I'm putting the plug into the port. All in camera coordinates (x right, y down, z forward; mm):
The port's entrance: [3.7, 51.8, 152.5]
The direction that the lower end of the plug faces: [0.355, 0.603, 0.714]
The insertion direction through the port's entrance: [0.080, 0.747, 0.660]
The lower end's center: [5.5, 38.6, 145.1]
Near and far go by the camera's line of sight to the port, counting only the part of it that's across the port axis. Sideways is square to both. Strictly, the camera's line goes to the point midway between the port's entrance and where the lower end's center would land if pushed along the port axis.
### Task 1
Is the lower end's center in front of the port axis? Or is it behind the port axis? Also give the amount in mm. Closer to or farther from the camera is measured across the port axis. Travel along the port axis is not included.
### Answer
3.0 mm behind
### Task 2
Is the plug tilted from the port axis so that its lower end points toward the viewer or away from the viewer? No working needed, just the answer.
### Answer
Away
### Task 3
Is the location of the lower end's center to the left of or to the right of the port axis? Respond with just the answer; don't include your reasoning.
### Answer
Right
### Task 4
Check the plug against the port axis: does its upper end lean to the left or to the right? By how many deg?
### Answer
16.8 degrees left
